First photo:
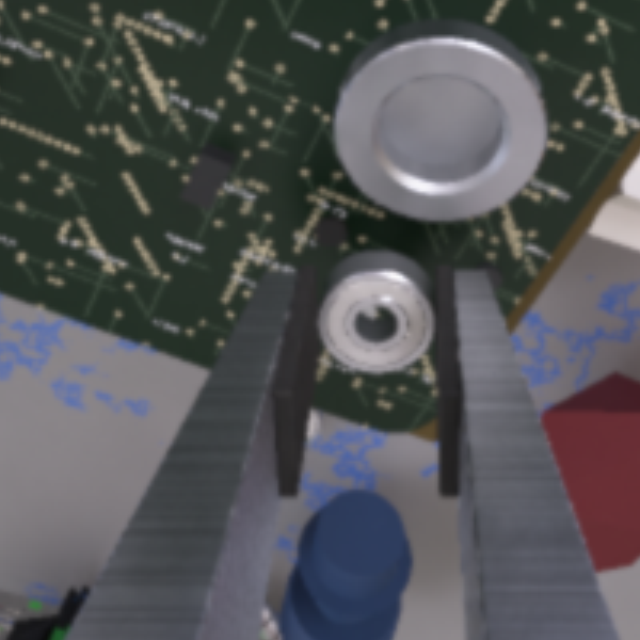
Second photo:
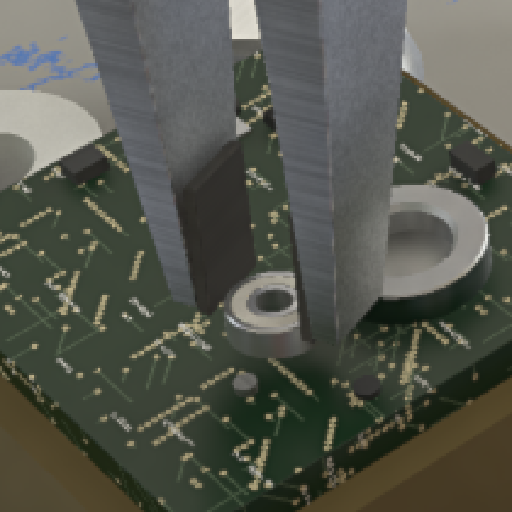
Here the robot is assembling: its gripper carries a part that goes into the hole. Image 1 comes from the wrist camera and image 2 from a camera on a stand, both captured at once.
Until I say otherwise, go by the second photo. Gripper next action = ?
Tilt the part's rear end 5° left and 5° towards the camera, pivoting on its leading end. Shift the part 25.0 mm right and 18.7 mm away from the camera. Then push it straight in.
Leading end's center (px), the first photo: [378, 300]
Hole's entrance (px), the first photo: [440, 135]
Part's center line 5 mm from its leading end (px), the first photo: [376, 320]
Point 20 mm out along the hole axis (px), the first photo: [441, 223]
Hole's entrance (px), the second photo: [402, 238]
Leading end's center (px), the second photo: [277, 327]
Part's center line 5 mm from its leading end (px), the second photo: [274, 304]
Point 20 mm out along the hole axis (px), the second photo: [387, 152]
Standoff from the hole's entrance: 1.2 mm
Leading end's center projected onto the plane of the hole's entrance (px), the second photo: [278, 333]
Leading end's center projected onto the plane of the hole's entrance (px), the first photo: [378, 294]
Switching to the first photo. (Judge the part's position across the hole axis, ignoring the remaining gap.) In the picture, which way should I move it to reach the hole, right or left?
right
